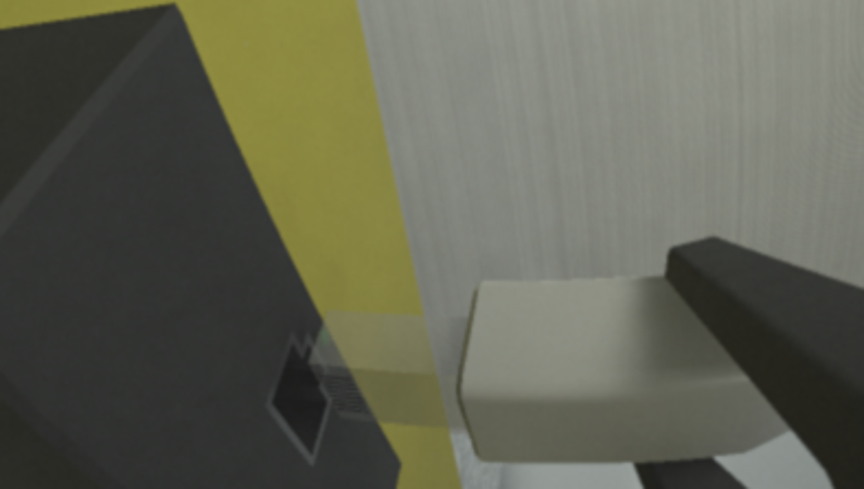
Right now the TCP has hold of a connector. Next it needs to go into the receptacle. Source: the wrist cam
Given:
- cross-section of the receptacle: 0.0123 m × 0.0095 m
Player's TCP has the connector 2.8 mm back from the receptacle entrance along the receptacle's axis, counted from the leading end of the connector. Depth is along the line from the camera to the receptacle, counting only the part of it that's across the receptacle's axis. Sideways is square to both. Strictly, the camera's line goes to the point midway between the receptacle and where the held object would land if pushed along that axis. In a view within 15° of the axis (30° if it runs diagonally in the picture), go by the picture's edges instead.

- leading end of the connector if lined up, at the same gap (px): (327, 404)
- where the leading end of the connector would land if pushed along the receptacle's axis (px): (306, 364)
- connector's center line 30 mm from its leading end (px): (634, 374)
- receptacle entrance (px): (301, 402)
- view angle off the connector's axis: 68°
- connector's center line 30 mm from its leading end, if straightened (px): (634, 357)
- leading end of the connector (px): (332, 365)
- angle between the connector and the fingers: 64°

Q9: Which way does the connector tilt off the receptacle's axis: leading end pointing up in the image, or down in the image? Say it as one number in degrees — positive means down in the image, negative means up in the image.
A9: -3

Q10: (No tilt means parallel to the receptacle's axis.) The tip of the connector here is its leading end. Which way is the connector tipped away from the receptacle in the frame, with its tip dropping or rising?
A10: rising
